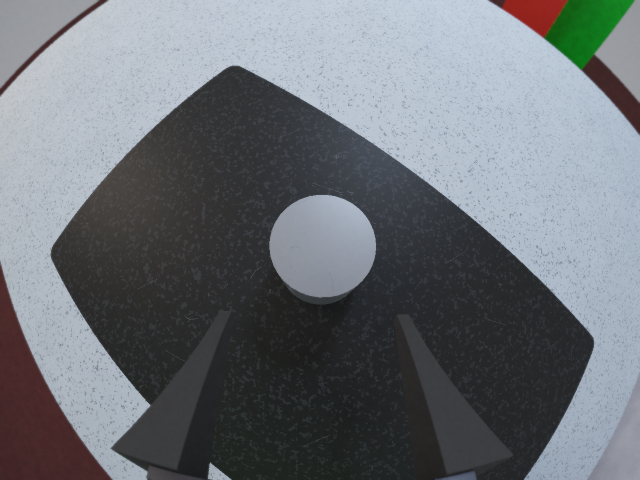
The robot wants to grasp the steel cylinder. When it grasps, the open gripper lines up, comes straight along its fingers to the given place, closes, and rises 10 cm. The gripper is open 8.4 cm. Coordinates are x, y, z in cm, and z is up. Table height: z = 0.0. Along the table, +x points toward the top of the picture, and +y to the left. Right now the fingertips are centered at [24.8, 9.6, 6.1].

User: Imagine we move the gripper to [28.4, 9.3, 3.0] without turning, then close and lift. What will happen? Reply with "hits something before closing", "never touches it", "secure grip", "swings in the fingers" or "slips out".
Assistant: secure grip
